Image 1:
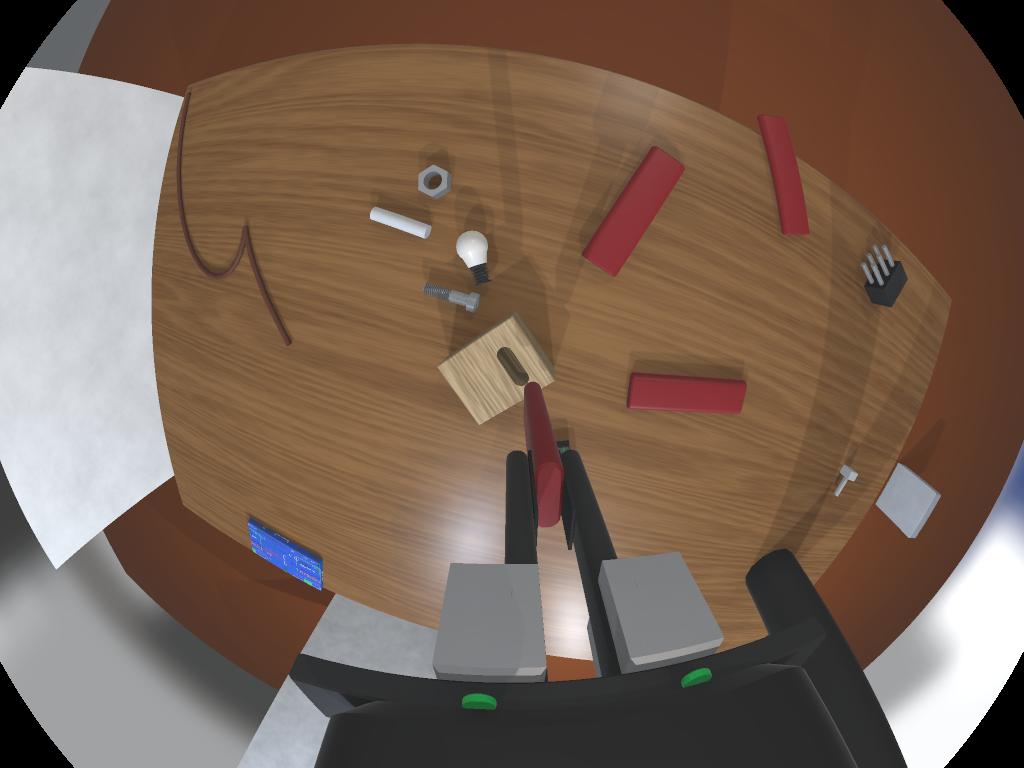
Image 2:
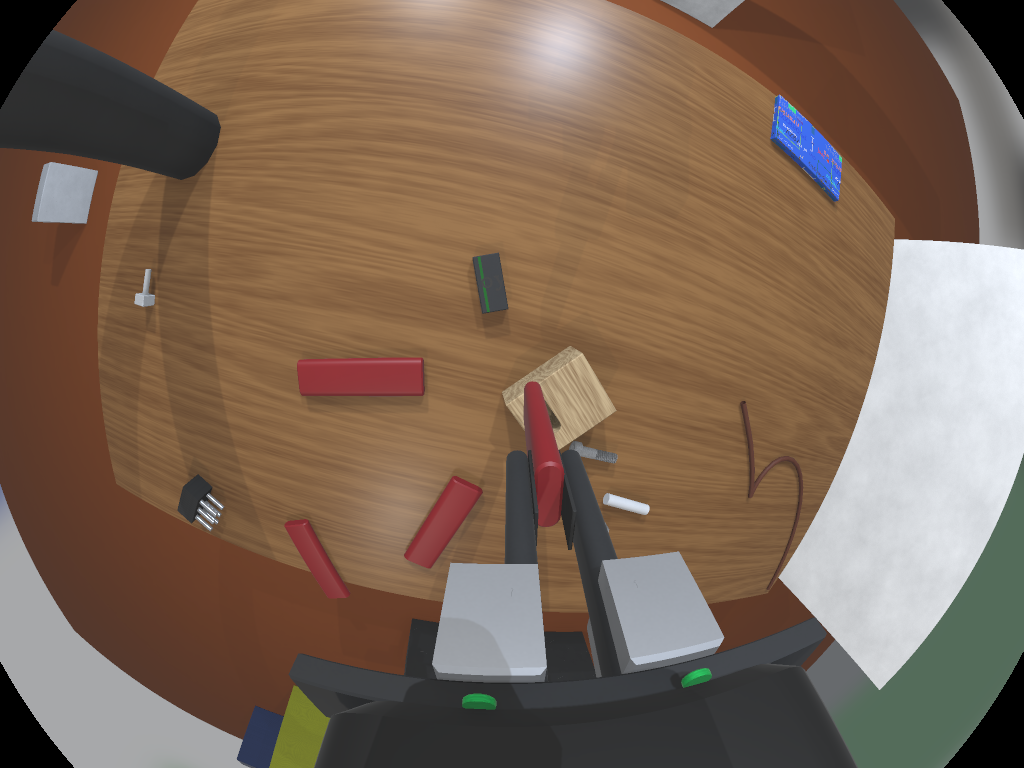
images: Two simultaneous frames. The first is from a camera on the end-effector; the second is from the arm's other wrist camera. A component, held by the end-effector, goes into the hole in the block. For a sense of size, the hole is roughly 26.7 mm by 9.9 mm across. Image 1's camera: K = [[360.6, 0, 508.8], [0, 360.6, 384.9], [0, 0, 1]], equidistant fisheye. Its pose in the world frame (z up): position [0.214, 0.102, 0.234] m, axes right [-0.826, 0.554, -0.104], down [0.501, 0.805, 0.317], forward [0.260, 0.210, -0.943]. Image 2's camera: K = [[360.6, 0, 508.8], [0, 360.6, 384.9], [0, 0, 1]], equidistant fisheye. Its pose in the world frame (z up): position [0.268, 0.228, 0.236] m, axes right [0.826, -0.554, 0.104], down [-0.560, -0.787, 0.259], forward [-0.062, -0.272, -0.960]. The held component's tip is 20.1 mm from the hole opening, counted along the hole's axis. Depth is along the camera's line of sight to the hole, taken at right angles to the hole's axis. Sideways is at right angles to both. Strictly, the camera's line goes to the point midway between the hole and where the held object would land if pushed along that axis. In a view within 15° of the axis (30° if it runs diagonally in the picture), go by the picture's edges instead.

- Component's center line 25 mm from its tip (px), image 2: [535, 420]
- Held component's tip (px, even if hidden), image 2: [532, 403]

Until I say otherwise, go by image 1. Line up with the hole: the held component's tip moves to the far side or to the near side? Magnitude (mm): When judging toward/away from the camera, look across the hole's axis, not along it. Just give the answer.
12.5 mm to the near side

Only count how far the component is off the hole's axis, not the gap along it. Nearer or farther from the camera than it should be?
farther
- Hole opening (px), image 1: [513, 366]

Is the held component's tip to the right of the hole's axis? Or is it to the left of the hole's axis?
Right

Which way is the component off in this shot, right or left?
It's off to the right.
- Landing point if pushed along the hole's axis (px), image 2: [526, 393]
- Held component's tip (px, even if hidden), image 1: [532, 403]
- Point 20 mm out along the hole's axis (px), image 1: [509, 376]
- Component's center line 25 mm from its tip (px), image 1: [535, 421]
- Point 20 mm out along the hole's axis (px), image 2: [553, 428]

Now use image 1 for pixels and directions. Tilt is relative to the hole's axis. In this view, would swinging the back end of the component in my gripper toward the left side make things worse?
No

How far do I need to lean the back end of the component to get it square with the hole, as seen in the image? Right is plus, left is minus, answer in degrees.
-6°
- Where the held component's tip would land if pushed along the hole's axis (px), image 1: [533, 391]

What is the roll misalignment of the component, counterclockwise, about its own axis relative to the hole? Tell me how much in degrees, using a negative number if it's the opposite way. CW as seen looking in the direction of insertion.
-34

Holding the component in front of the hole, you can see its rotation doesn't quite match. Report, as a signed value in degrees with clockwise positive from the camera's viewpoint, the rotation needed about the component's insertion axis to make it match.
-34 degrees
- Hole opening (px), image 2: [546, 416]
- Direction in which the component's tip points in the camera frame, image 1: [0.00, -0.29, 0.96]

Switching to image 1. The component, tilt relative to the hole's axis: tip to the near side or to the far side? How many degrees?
3° to the far side

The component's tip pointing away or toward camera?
away

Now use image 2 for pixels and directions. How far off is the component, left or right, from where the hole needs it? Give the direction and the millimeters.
3.6 mm left

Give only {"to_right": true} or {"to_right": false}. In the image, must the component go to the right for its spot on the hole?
{"to_right": true}
